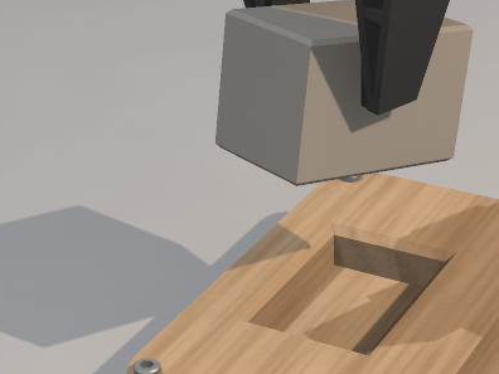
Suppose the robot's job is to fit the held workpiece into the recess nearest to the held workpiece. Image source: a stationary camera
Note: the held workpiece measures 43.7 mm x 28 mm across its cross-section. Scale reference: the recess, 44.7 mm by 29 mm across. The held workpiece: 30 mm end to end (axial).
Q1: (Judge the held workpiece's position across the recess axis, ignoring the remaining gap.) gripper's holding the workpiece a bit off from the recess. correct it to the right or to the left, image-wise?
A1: to the right
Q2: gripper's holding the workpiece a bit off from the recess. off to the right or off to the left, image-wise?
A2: to the left
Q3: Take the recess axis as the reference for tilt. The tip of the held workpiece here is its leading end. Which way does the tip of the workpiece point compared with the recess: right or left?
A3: Left
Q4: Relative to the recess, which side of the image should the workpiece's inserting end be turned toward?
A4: Right
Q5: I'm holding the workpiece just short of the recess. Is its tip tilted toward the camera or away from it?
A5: Toward the camera.
